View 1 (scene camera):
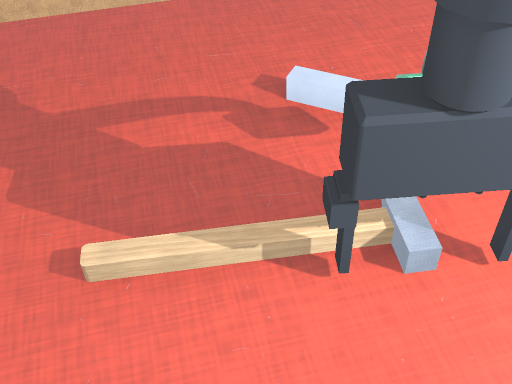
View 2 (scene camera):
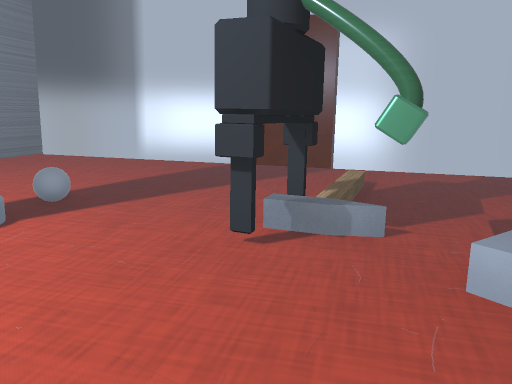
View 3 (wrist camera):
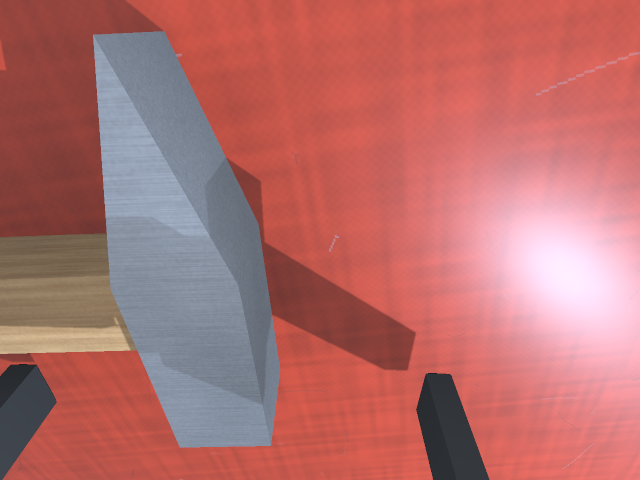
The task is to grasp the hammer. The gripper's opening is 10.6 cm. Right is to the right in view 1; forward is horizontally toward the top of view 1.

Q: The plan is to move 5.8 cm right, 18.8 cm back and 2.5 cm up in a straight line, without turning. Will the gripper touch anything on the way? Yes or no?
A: No
